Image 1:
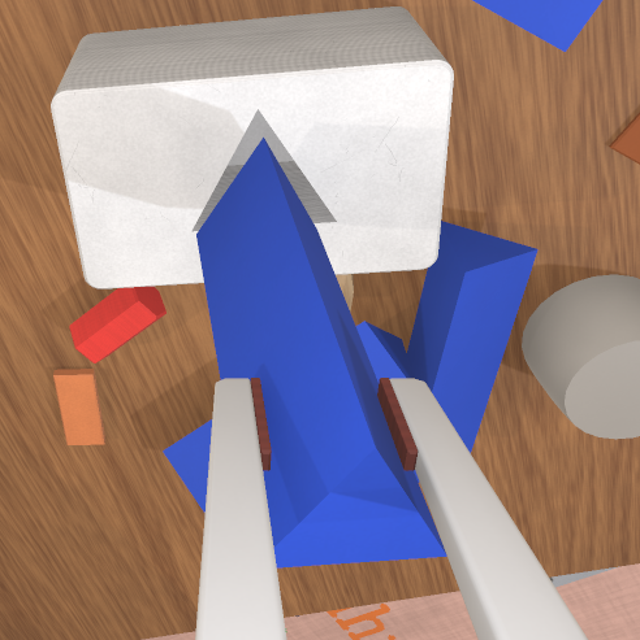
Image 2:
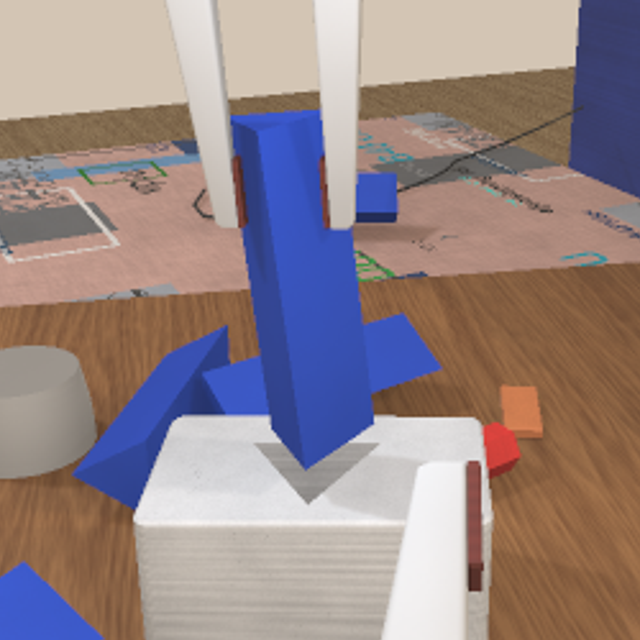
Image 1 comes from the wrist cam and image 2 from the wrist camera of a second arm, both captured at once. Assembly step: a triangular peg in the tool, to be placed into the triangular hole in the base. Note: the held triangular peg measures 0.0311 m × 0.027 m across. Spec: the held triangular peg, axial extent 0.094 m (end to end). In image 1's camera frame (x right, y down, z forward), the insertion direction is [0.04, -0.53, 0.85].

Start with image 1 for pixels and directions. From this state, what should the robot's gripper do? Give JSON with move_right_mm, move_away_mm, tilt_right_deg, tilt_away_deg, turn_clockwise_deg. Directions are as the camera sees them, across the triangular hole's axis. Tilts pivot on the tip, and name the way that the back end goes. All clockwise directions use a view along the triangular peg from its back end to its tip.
{"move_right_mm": 1.0, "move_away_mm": 0.8, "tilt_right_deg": -6, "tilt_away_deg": -4, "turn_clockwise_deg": -6}
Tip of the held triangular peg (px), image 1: [259, 201]
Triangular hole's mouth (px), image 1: [261, 189]
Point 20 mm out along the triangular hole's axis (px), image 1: [266, 229]
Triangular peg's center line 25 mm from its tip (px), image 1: [276, 260]
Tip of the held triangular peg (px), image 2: [317, 440]
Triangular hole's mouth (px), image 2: [314, 462]
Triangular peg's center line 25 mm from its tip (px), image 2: [306, 360]
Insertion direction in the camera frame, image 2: [-0.03, 0.93, 0.38]
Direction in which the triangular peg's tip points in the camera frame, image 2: [0.08, 0.94, 0.32]
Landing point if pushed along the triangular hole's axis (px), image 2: [317, 463]
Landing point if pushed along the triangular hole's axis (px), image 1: [257, 187]

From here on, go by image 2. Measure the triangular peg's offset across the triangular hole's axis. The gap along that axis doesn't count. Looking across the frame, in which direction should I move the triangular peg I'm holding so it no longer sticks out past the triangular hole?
To the left.
